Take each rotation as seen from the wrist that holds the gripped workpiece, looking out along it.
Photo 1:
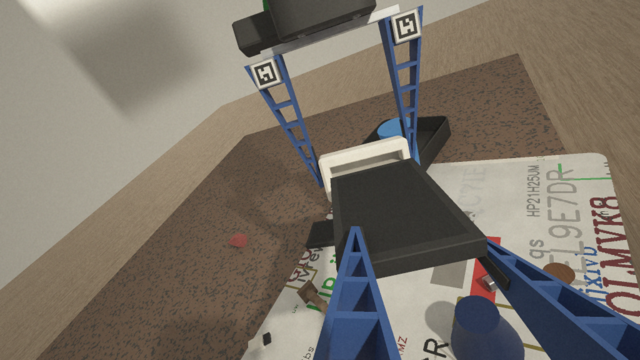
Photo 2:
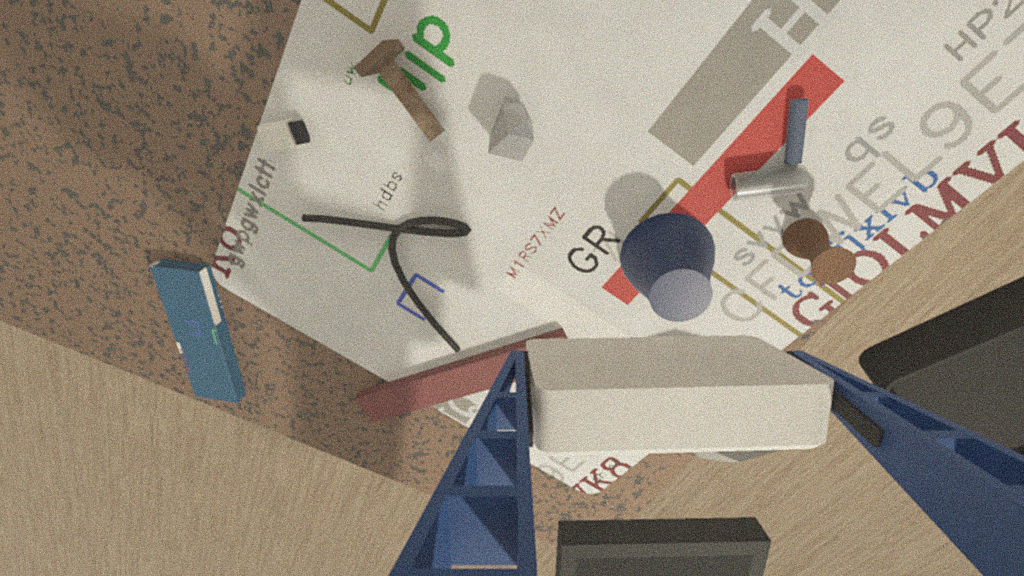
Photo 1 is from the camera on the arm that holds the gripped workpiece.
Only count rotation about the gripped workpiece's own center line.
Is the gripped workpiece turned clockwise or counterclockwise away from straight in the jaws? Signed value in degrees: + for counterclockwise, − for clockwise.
16
